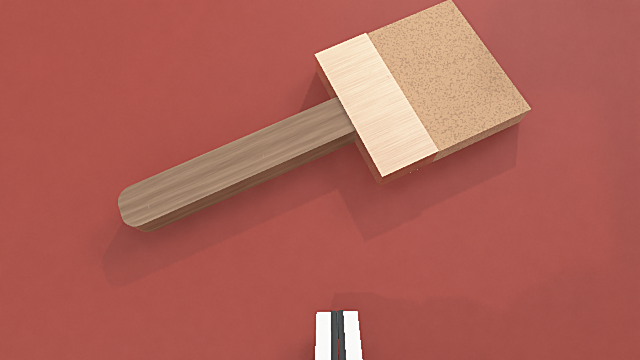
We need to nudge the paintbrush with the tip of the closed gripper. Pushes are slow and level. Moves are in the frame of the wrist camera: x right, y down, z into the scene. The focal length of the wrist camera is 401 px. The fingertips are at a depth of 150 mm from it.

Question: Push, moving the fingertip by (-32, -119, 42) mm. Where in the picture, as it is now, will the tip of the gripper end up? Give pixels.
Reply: (266, 42)

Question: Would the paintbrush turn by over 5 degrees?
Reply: Yes

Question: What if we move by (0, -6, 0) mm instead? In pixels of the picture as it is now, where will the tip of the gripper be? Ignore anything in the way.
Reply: (337, 306)

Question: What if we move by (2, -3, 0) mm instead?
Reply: (342, 314)
